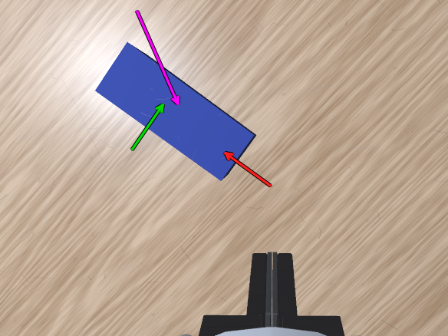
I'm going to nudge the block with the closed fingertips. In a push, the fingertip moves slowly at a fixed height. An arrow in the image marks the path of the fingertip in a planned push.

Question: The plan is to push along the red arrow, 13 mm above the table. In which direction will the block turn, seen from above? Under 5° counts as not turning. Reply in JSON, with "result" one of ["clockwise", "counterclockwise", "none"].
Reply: {"result": "none"}
